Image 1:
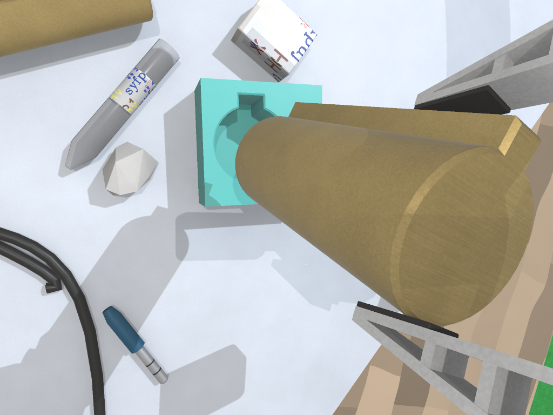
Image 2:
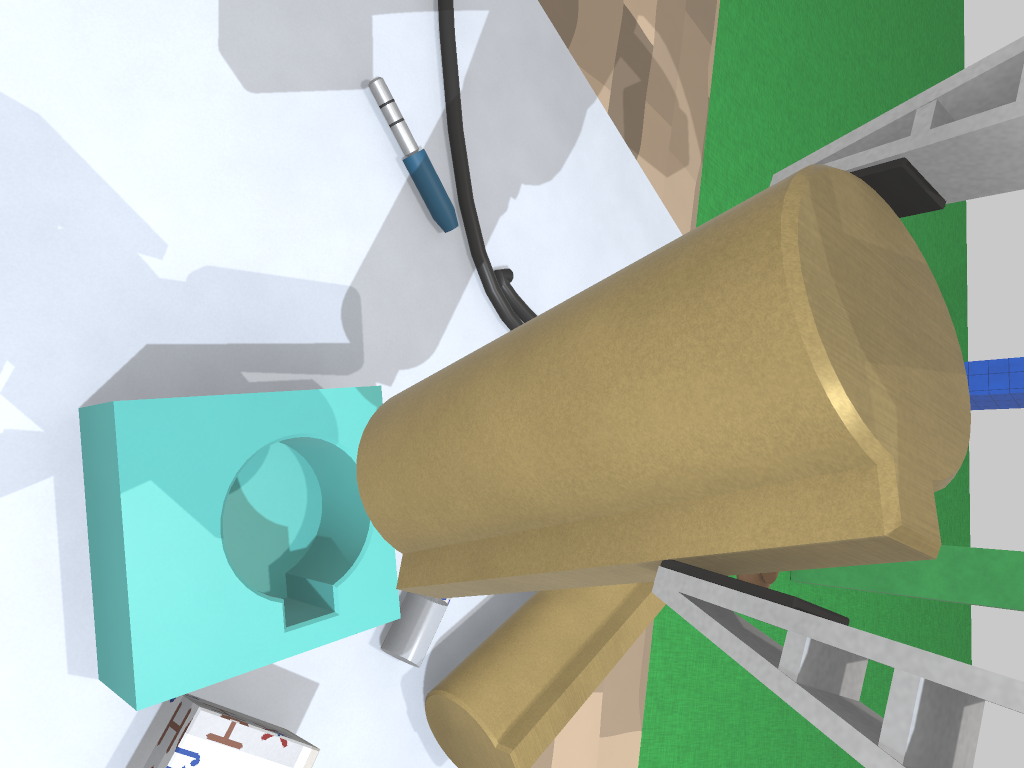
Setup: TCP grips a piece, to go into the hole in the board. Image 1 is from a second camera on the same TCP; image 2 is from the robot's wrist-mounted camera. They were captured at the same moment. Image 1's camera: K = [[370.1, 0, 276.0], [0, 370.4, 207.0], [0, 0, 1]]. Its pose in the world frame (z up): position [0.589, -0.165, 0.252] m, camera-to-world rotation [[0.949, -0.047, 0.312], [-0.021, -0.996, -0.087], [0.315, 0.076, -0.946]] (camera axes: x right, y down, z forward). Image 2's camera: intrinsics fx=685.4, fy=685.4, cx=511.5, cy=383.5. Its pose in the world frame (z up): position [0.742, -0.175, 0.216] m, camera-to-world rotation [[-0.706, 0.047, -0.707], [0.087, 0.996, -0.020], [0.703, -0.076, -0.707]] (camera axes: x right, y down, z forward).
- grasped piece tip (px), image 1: [277, 162]
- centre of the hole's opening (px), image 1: [252, 144]
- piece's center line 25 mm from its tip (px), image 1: [302, 172]
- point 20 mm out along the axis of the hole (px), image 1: [261, 141]
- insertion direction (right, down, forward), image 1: [-0.31, -0.08, 0.95]
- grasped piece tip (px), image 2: [436, 473]
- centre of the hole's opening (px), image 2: [304, 516]
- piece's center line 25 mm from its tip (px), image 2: [500, 452]
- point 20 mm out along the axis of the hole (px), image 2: [341, 521]
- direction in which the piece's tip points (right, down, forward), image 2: [-0.60, 0.28, 0.75]
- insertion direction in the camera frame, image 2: [-0.70, 0.08, 0.71]
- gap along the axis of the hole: 0.0575 m
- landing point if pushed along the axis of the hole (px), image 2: [312, 470]
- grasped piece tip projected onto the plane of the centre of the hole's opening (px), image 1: [247, 165]
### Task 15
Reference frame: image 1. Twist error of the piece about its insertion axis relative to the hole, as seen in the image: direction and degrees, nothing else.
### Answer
clockwise 25.0°
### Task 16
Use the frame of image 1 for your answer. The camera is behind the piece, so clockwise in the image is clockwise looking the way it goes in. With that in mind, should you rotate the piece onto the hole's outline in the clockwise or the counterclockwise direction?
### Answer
Rotate it in the counterclockwise direction.
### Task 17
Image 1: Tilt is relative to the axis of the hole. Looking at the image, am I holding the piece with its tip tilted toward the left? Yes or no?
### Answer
Yes
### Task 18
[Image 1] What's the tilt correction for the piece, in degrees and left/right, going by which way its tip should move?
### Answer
5.5° right
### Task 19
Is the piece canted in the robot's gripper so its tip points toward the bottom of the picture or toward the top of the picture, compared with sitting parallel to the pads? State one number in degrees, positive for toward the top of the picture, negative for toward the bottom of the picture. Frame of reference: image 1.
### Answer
17.5
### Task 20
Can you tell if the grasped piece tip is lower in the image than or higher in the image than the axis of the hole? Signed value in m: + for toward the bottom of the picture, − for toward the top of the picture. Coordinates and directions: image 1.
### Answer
0.0129
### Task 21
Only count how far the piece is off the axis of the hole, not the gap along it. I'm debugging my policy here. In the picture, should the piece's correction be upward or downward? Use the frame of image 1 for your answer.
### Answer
Upward
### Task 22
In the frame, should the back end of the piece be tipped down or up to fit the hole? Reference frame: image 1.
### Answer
up
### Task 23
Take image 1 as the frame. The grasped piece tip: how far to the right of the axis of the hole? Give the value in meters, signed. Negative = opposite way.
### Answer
-0.0035
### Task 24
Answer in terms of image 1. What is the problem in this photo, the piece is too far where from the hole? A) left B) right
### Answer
A
